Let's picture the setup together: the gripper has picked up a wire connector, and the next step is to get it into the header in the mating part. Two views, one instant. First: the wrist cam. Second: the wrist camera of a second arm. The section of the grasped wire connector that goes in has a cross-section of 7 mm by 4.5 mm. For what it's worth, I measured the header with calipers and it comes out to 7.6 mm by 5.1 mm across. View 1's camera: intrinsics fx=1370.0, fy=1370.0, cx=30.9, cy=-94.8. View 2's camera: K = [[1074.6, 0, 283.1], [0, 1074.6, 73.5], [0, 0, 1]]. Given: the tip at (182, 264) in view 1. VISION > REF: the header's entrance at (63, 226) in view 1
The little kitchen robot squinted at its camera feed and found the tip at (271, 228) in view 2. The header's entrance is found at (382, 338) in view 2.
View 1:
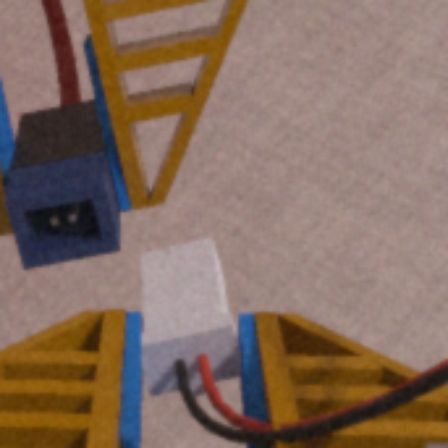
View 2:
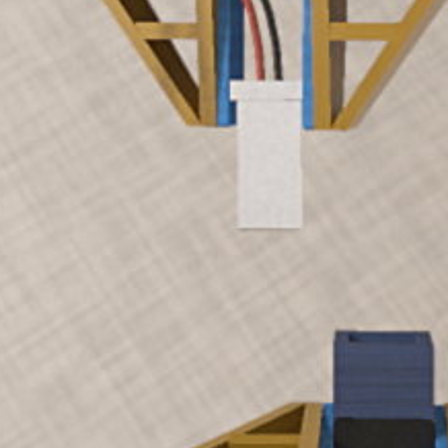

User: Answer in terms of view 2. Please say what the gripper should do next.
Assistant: Twist the wire connector 3° clockwise, as seen from its back end. Shift the wire connector 12.3 mm right and 0.9 mm towards the camera. Then slide it straight in.

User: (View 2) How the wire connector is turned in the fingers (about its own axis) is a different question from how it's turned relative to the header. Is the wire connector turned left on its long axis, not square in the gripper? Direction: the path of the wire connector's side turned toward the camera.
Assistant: no

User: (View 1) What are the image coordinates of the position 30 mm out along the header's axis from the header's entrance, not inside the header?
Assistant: (49, 393)

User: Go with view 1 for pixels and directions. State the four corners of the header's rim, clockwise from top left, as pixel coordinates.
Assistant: (23, 212), (92, 198), (103, 241), (34, 254)

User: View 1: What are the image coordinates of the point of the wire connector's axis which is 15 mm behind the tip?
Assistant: (190, 351)

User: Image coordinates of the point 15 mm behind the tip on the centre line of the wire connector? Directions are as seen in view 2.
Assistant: (270, 94)

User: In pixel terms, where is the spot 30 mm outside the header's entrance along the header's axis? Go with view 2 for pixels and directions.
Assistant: (379, 65)

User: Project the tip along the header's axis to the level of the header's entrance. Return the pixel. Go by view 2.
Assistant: (271, 336)

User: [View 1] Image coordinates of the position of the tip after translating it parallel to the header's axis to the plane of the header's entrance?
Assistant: (177, 207)
